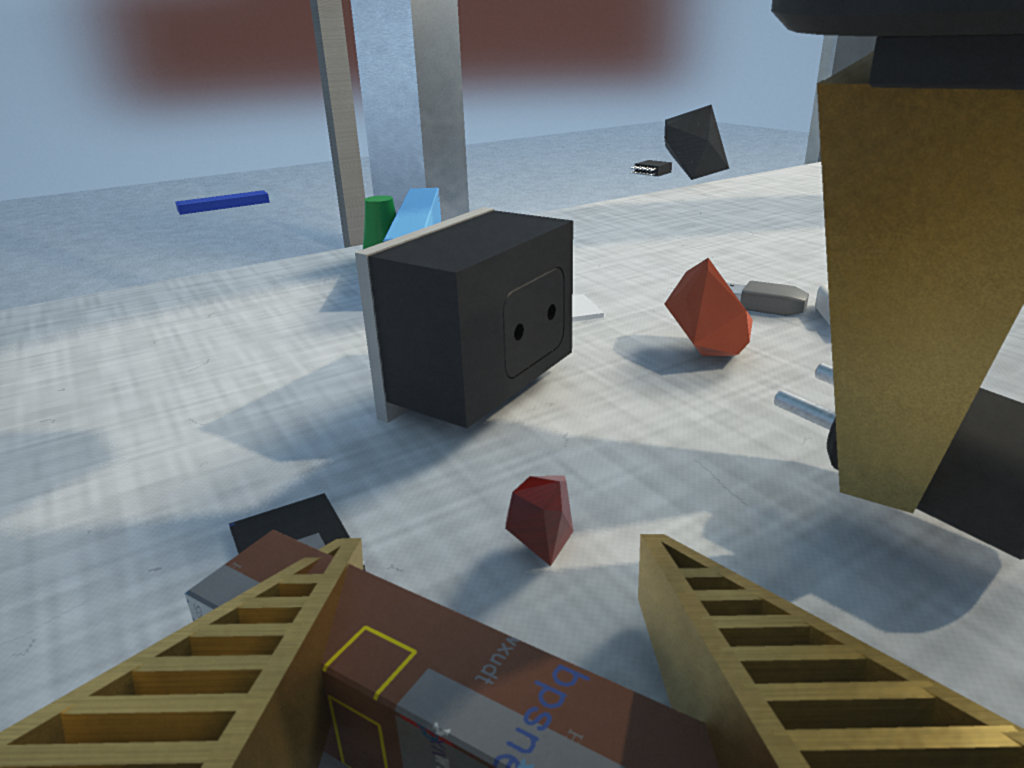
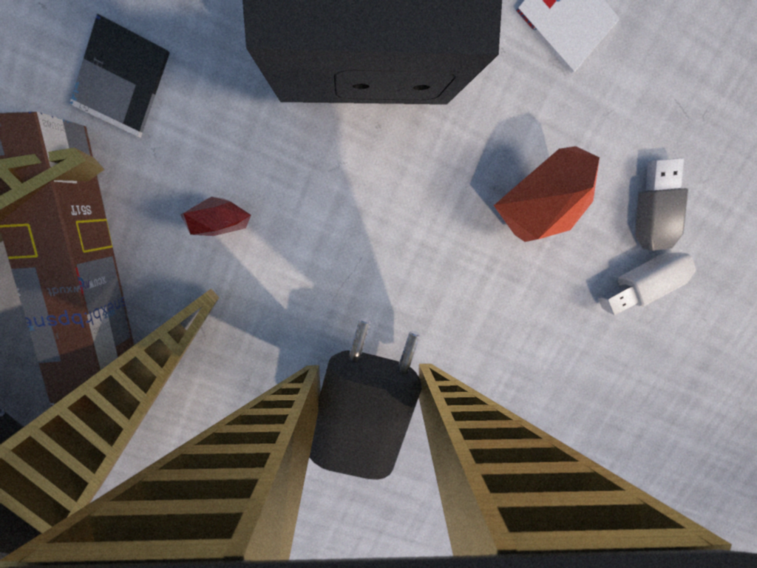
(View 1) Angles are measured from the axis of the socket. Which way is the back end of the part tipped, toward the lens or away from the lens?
Toward the lens
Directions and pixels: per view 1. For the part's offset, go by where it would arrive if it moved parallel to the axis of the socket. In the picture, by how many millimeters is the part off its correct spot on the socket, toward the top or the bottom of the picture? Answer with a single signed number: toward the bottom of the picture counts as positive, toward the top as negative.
+0.9 mm
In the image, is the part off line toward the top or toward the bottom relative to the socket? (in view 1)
Toward the bottom
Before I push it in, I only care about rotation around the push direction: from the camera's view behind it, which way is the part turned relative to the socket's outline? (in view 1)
Counterclockwise
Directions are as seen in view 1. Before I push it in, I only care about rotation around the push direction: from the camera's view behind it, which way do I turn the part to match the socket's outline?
Clockwise
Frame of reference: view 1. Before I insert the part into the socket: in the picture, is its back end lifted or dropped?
Dropped
